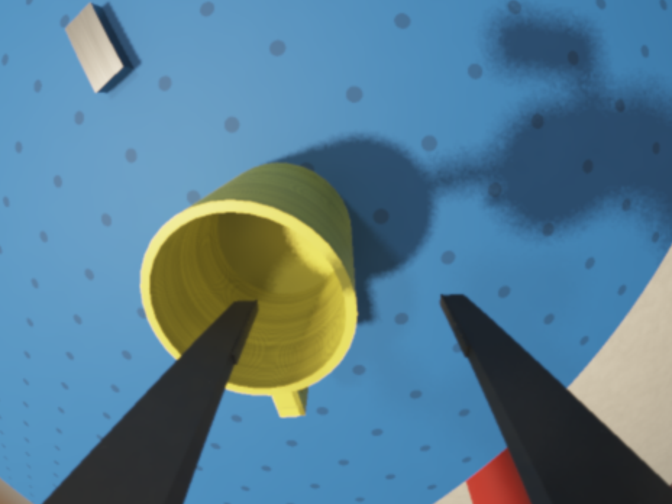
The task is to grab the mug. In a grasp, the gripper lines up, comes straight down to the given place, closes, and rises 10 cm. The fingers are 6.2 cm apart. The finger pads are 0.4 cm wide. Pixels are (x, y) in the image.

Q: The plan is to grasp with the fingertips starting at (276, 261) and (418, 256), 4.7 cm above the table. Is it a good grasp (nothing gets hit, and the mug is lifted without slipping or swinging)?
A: Yes.
